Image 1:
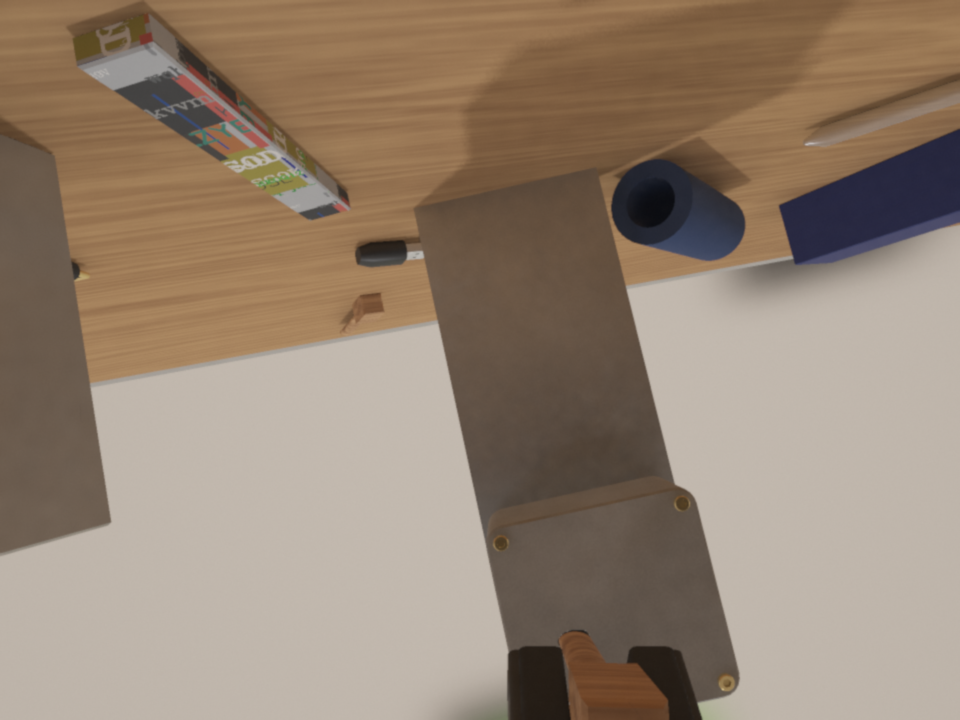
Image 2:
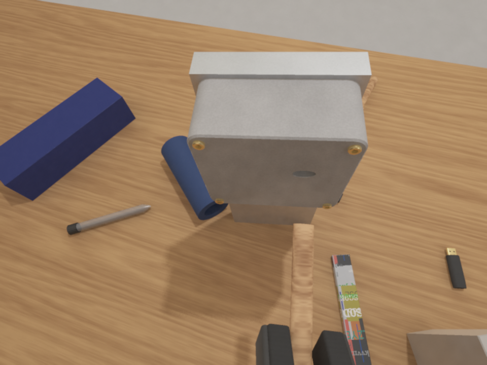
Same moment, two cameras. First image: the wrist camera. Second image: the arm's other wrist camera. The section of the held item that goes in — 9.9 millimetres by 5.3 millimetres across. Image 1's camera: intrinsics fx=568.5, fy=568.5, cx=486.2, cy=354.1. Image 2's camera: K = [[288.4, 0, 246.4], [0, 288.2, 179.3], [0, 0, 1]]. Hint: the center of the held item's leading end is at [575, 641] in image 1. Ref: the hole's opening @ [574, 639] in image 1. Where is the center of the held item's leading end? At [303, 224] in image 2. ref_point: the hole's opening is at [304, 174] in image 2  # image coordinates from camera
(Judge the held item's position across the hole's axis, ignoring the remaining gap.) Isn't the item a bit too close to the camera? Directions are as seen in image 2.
No

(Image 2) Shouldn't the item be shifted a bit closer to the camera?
Yes

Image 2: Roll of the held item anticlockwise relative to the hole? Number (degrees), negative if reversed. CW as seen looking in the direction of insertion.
-12.6

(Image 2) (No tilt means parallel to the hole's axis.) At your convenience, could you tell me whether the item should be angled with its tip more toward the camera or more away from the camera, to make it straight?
Away

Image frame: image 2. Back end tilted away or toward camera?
away

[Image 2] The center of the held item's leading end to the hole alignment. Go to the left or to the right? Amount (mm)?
Right, 1 mm

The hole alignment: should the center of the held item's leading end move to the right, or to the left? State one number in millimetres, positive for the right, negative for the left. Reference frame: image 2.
1

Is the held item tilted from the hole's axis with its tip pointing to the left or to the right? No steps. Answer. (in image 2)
Right

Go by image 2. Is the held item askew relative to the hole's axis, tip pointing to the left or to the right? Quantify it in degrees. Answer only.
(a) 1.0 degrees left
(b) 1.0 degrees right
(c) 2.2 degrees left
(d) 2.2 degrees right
d

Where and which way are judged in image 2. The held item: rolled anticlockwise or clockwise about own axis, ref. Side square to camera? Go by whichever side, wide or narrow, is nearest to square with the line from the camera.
Clockwise

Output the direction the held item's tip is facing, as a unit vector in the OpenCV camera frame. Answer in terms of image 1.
[0.05, 0.28, 0.96]

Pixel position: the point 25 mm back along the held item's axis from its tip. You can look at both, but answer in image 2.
[302, 281]

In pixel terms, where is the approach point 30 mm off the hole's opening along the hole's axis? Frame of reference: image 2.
[305, 235]

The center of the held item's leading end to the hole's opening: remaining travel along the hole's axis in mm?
22 mm

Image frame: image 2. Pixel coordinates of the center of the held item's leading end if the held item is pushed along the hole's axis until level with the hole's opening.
[303, 182]

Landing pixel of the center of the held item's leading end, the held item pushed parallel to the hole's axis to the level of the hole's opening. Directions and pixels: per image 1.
[567, 614]
